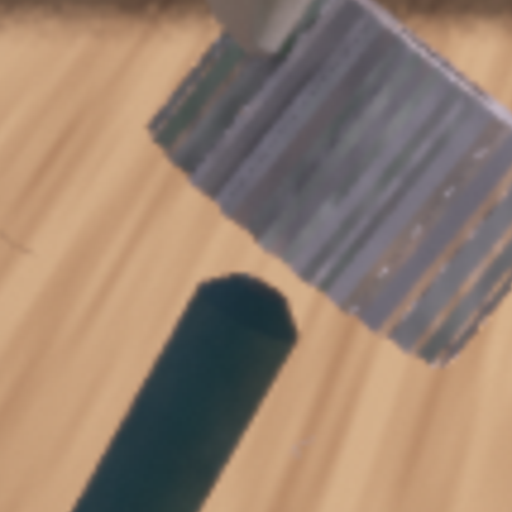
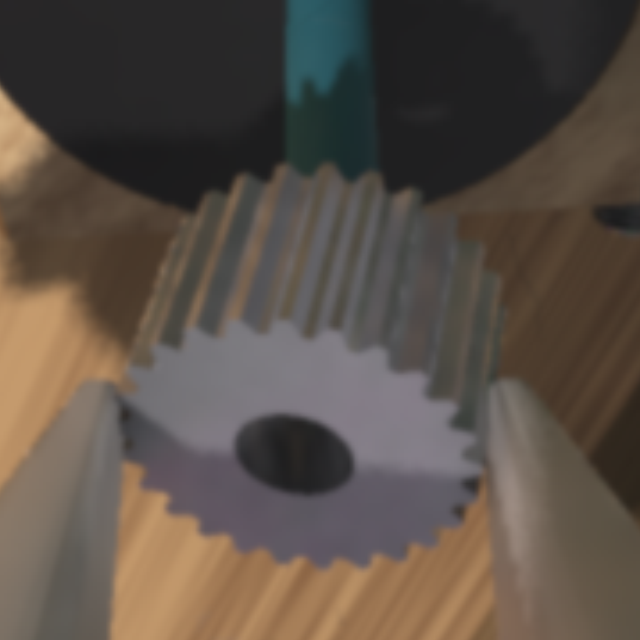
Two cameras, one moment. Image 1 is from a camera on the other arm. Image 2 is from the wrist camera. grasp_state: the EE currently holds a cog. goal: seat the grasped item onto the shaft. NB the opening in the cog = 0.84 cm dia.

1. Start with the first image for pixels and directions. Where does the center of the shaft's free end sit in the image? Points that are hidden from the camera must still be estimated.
(262, 287)
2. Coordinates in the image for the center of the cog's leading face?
(298, 244)
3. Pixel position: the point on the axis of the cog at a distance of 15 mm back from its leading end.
(441, 68)
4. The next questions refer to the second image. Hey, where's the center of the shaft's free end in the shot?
(333, 275)
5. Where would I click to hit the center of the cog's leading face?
(333, 300)
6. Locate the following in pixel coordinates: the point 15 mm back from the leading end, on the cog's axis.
(295, 452)
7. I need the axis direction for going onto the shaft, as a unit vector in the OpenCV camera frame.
[0.00, -0.75, 0.66]
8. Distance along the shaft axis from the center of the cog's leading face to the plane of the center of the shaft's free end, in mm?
4 mm
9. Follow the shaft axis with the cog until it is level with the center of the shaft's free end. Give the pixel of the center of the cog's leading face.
(333, 263)
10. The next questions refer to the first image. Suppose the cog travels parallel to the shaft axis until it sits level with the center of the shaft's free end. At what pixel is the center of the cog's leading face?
(269, 296)
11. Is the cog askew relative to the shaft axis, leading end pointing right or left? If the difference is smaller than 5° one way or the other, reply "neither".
Left
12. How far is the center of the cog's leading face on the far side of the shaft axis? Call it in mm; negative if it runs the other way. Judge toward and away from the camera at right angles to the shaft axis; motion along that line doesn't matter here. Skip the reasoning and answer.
-1
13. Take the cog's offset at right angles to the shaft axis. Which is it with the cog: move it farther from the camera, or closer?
Move it farther from the camera, 1 mm.
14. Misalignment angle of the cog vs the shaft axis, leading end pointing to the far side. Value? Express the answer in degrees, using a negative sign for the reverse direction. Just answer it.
-5
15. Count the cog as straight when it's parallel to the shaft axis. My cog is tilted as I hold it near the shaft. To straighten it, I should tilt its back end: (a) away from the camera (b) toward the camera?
b
